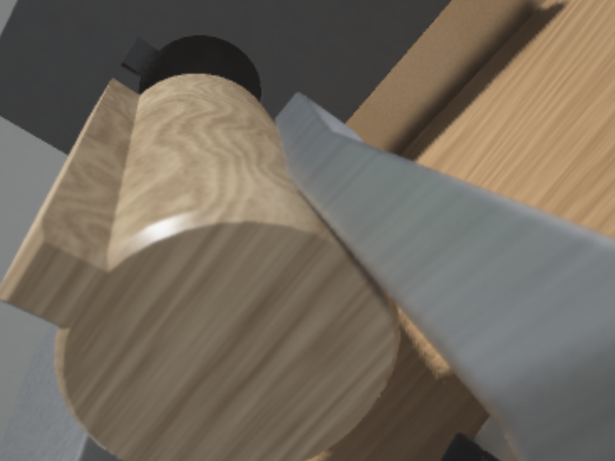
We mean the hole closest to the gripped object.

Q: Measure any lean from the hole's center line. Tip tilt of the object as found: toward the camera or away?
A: As found, the tip is tilted 5° away from the camera.
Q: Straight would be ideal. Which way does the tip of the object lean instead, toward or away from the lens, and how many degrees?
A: Away from the lens, 5°
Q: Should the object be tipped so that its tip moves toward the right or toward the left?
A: Its tip should move toward the right.
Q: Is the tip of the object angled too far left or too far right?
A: Too far left
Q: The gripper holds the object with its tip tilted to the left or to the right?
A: The tip is tilted to the left.
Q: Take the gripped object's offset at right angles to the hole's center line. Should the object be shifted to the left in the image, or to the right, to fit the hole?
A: It should be shifted to the right.
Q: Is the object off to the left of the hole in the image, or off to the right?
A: It's off to the left.
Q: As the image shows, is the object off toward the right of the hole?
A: No
